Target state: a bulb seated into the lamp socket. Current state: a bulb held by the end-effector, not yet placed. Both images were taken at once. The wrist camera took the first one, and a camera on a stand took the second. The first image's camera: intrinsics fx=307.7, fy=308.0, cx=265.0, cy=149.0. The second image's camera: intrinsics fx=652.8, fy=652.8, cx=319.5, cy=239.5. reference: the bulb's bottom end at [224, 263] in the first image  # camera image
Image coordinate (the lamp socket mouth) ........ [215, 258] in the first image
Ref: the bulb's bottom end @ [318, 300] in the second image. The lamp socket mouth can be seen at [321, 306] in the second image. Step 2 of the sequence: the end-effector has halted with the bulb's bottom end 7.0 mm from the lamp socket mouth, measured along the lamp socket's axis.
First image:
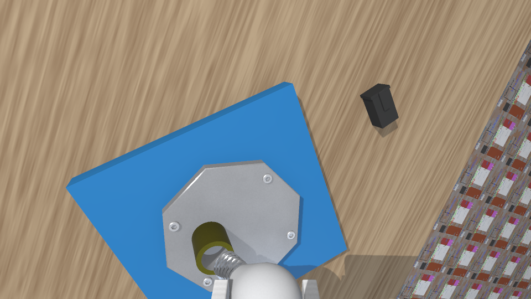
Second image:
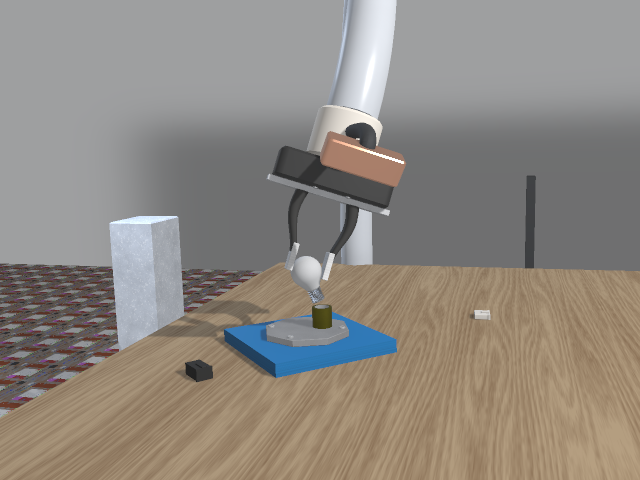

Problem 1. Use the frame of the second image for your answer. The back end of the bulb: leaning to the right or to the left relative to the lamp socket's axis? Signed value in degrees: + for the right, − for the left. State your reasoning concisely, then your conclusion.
Leading end at [318, 300]
30 mm back along its center line: [307, 273]
If it were straight, that would be at [317, 271]
The difference has a component of 10.6 px to the left
At about 1.0 px/mm, that's 10.6 / 1.0 = 10.6 mm
Its back end leans asin(10.6 / 30) = 21° that way, so its leading end points to the right
=> -21

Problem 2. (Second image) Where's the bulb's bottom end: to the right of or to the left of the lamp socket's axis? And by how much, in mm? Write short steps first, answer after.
Leading end at [318, 300], lamp socket at [321, 306]
Gap along the axis ≈ 7.0 mm
Pushed straight in, it lands at [318, 307]
Its miss has a component of 3.1 px to the left
Scale that way ≈ 0.99 px/mm
Offset = 3.1 / 0.99 = 3.1 mm
=> Left, 3.1 mm

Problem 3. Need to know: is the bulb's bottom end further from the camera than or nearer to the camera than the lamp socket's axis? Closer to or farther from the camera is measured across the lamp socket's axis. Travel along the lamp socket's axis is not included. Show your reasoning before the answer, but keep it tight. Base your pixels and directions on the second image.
The second image: leading end at [318, 300], lamp socket at [321, 306]
The first image: leading end at [224, 263], lamp socket at [215, 258]
Let g be the gap along the axis, d the offset away from the second image's camera, and s the offset to the right in the second image
s ≈ -3.2 mm
In the second image it looks 6.4 mm out along the axis: 0.97 g + 0.25 d = 6.4
In the first image it looks 3.7 mm out along the axis: 0.6 g + 0.76 d - 0.24 s = 3.7
Solving: g = 7.0 mm, d = -1.7 mm
=> Nearer

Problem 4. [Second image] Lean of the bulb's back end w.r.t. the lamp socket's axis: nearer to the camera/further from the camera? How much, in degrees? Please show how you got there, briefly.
If it were straight, the bulb would be seen about 76° from end-on
It's seen about 75° from end-on
Its back end leans 76 - 75 = 1° nearer to the camera, so its leading end points further from the camera
=> Nearer, 1°
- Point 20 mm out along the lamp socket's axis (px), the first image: [223, 284]
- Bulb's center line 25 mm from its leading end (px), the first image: [255, 291]
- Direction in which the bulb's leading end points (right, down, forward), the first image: [-0.64, -0.24, 0.73]
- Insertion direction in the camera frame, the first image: [-0.32, -0.28, 0.90]
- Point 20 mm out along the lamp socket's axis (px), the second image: [321, 287]
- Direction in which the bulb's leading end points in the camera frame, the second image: [0.38, 0.91, 0.17]
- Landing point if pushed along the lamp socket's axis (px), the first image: [221, 254]
